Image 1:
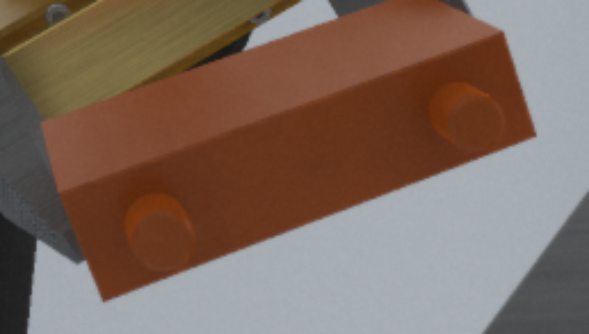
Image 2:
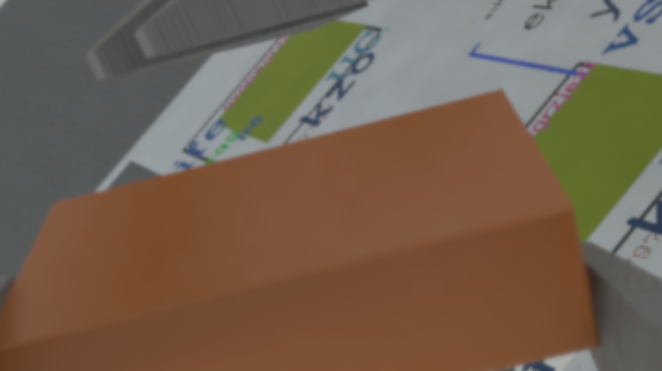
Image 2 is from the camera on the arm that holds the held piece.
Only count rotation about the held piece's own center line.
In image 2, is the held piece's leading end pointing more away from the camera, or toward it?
away
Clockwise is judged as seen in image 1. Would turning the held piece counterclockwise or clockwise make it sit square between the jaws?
counterclockwise
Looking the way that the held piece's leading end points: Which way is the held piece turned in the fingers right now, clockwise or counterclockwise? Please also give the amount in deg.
counterclockwise, 11°
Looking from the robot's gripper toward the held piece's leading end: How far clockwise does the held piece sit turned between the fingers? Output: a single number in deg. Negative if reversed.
-11
